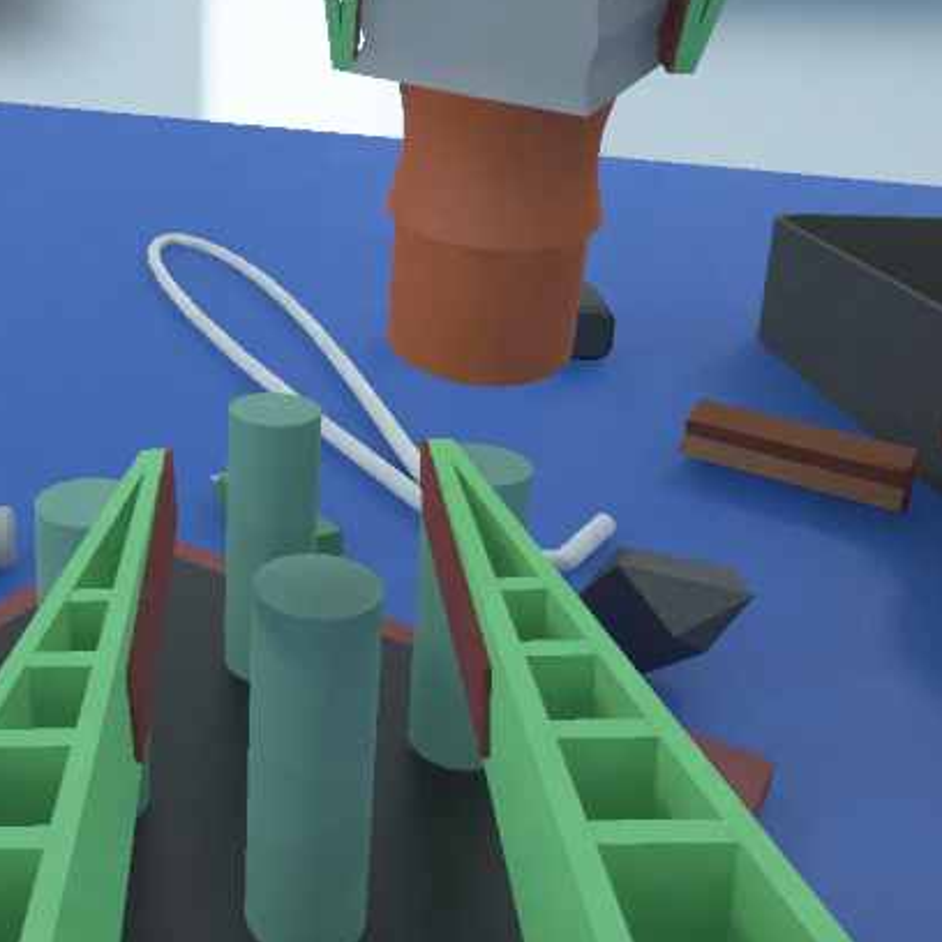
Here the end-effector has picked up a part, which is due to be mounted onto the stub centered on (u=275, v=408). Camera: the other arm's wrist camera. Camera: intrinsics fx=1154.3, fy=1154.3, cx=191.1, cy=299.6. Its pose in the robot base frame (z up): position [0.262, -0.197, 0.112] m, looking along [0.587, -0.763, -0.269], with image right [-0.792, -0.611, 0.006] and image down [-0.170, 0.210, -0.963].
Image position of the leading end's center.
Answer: (477, 340)

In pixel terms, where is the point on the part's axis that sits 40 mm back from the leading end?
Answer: (508, 58)

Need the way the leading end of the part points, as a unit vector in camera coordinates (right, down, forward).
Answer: [0.02, 0.89, 0.46]

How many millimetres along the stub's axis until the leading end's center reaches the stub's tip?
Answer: 13.2 mm

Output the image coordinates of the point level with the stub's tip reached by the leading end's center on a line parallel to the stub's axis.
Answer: (471, 428)

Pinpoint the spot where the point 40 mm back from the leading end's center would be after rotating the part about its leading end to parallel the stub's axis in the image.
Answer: (500, 47)

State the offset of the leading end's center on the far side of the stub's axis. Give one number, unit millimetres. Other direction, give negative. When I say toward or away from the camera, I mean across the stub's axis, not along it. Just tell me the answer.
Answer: -2.9

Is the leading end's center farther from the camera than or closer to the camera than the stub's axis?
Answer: closer

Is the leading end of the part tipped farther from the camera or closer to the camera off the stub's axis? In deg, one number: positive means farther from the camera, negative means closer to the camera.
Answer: +11.7

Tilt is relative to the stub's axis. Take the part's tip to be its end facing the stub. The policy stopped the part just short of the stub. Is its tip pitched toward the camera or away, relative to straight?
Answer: Its tip is pitched away from the camera.

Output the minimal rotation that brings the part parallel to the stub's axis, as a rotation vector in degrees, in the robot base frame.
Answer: [10, 6, 0]

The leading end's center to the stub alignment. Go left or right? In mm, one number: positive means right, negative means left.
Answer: -28.2

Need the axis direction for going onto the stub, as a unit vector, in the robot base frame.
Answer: [0.00, 0.00, -1.00]

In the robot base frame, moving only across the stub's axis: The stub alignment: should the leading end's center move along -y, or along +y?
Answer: +y

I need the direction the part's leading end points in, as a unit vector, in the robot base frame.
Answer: [0.10, -0.17, -0.98]
